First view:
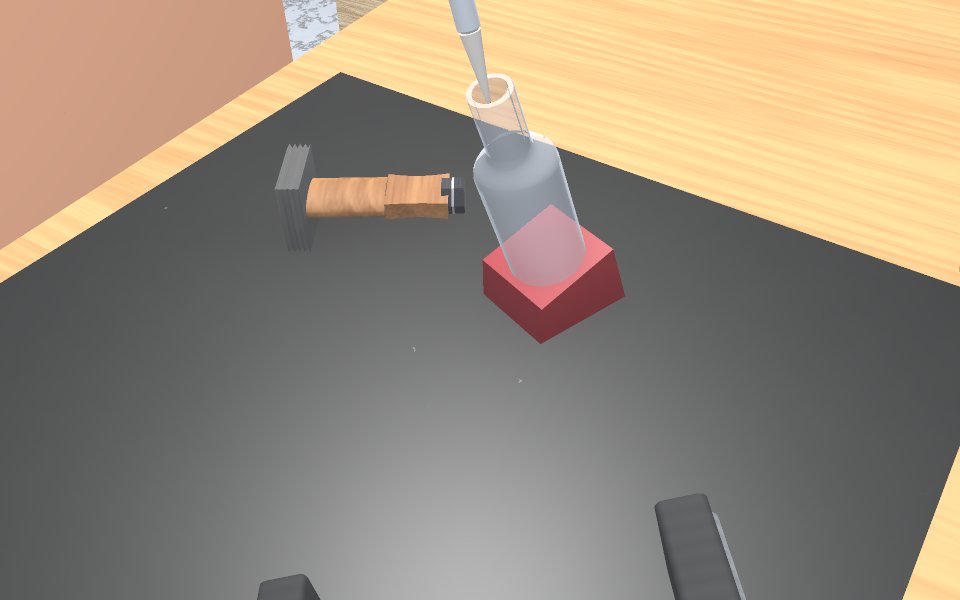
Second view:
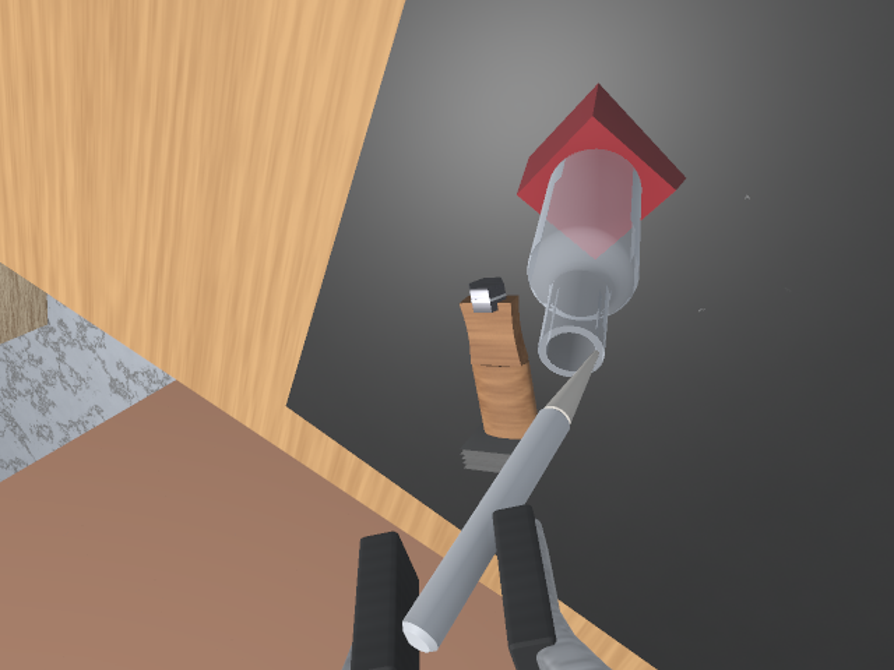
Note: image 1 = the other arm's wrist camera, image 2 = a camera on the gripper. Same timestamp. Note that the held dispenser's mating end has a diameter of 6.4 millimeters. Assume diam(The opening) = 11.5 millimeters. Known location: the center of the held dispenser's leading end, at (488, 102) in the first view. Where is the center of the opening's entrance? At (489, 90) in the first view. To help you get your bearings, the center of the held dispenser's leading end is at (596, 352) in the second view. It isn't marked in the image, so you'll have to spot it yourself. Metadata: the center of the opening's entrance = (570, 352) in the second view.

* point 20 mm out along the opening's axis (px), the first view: (471, 37)
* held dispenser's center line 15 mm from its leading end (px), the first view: (476, 55)
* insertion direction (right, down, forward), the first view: [0.27, 0.57, 0.78]
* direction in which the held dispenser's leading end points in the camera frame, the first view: [0.25, 0.80, 0.55]
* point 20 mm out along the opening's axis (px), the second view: (562, 412)
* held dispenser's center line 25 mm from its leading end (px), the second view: (550, 426)
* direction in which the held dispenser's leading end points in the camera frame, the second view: [0.51, -0.59, 0.62]
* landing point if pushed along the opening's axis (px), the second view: (597, 351)
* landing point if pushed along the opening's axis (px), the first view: (489, 103)
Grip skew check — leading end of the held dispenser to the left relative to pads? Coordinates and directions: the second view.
no
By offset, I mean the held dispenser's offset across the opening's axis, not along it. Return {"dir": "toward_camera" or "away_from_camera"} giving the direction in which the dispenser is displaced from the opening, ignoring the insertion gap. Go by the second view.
{"dir": "toward_camera"}
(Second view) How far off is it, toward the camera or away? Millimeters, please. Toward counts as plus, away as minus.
+1.2 mm
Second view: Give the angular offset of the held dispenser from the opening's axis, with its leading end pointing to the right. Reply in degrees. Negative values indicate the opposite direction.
18.0
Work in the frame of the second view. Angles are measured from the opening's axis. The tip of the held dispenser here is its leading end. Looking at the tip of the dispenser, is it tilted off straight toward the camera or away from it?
Toward
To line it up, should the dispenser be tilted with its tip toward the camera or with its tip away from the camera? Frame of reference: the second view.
Tilt it 4.0° with its tip away from the camera.
